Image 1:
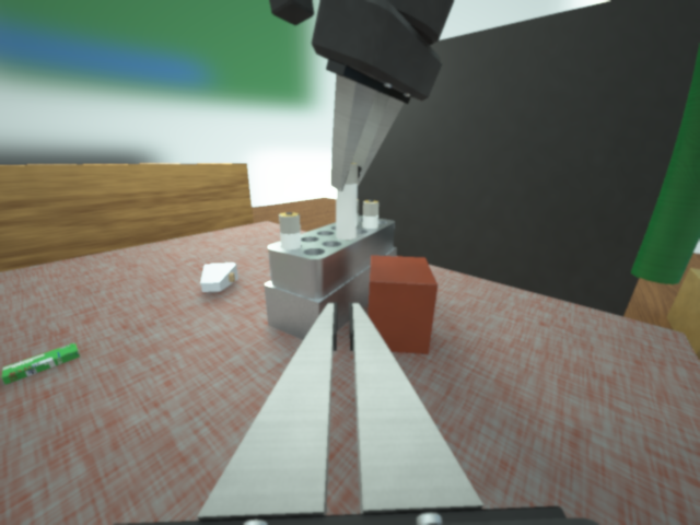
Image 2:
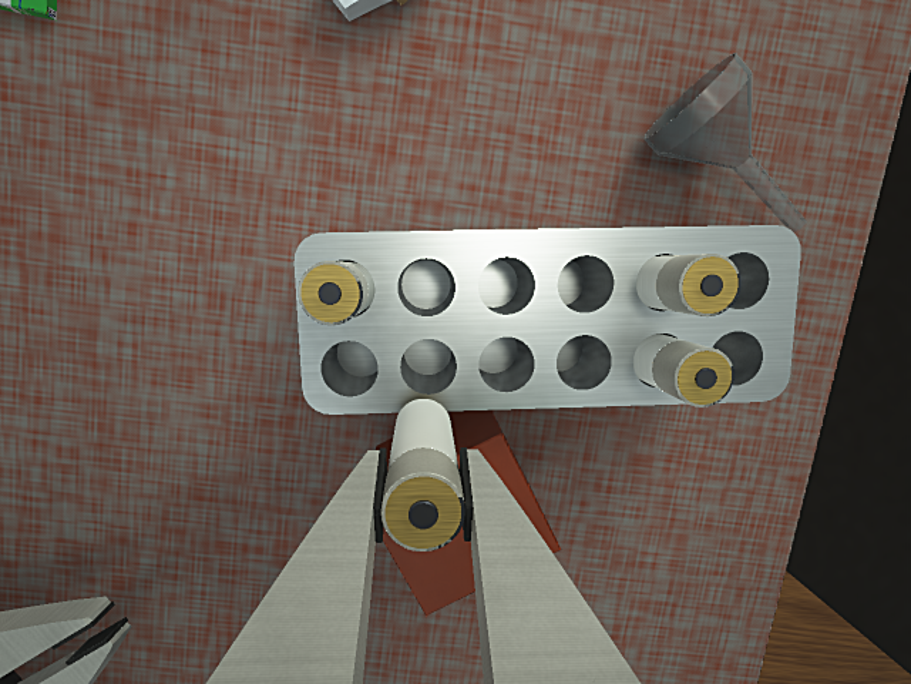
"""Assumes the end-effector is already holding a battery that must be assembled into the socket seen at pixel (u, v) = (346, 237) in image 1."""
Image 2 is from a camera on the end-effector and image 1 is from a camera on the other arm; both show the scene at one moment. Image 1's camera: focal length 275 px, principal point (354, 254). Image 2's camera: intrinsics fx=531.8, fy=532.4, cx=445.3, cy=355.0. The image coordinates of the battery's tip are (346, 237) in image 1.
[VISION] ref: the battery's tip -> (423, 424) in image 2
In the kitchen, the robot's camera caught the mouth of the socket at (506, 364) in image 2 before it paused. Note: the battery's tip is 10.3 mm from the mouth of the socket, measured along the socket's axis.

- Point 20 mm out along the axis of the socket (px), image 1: (346, 218)
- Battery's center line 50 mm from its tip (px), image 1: (346, 181)
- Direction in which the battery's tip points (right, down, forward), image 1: [-0.02, 0.94, 0.35]
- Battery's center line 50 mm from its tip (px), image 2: (423, 485)
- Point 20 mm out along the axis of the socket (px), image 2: (516, 376)
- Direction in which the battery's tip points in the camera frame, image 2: [-0.04, -0.16, 0.99]
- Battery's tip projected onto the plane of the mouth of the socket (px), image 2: (423, 416)
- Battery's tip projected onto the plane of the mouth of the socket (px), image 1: (346, 247)

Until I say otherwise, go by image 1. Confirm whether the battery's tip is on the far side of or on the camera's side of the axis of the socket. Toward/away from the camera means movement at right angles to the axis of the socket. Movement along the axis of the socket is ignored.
Camera's side

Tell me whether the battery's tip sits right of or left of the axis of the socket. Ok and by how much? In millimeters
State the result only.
Left, 0.4 mm

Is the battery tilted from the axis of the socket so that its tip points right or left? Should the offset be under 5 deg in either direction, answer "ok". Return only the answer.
ok
